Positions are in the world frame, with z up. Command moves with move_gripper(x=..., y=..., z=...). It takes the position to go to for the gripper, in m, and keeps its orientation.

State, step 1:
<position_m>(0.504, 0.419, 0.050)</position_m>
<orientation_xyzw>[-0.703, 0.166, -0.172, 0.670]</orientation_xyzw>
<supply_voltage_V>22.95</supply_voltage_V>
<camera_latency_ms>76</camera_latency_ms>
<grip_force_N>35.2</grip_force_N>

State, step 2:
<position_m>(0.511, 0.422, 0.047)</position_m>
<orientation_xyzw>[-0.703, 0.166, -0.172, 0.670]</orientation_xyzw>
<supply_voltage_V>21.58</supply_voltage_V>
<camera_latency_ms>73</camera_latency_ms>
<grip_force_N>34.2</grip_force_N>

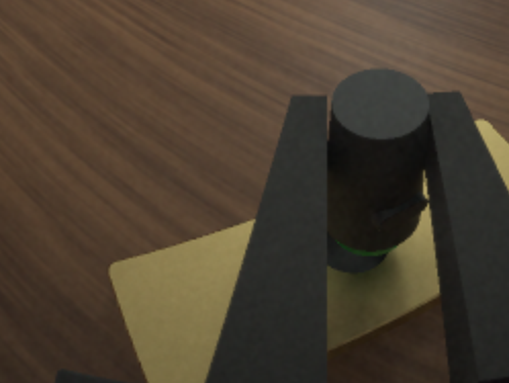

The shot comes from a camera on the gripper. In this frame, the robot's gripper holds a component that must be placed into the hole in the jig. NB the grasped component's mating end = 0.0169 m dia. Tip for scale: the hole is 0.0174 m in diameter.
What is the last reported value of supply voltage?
21.58 V
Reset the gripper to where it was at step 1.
move_gripper(x=0.504, y=0.419, z=0.050)
